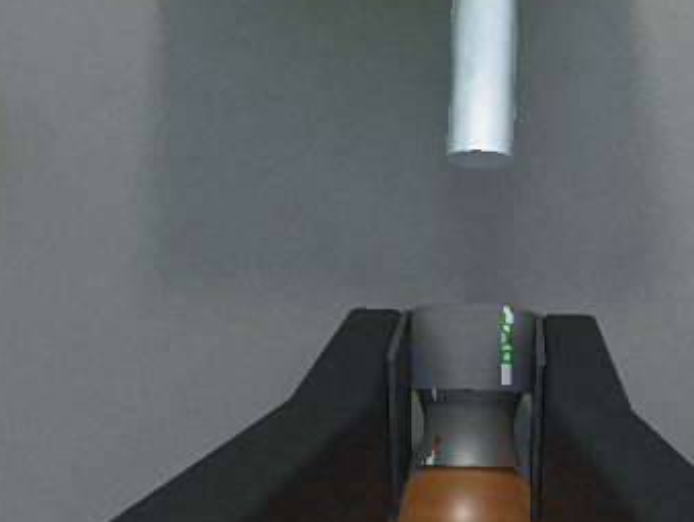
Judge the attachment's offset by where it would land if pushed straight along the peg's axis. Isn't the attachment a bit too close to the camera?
No
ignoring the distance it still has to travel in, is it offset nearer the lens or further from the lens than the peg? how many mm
further from the lens, 4.1 mm
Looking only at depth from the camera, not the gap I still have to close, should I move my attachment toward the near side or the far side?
Toward the near side.
